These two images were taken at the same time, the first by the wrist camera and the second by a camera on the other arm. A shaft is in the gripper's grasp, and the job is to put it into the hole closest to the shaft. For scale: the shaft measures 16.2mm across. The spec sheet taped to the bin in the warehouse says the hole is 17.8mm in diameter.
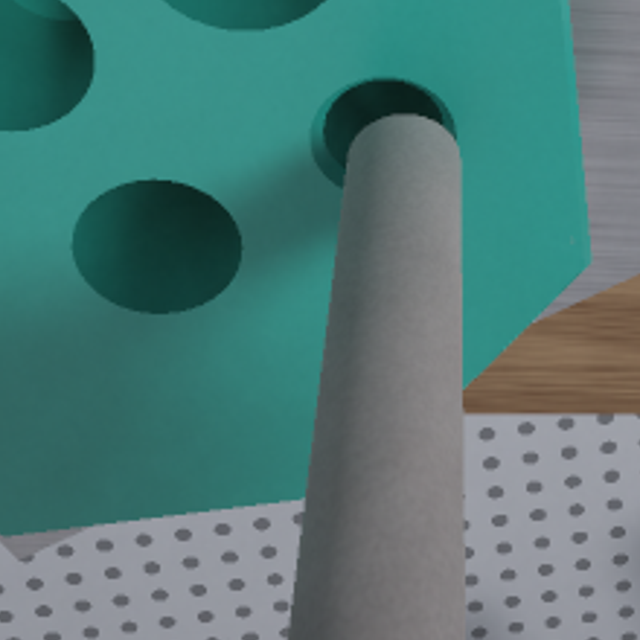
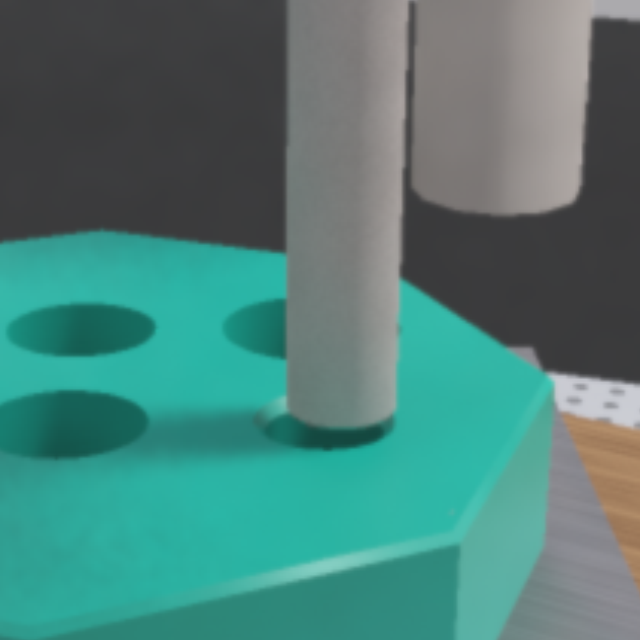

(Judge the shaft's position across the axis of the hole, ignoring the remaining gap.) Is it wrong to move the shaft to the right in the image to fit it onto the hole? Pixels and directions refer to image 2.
Yes

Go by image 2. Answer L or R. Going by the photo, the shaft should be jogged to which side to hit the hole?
L

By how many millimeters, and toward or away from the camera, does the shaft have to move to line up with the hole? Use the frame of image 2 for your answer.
2.3 mm away from the camera.

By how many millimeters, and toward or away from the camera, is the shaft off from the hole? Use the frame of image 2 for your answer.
2.3 mm toward the camera.
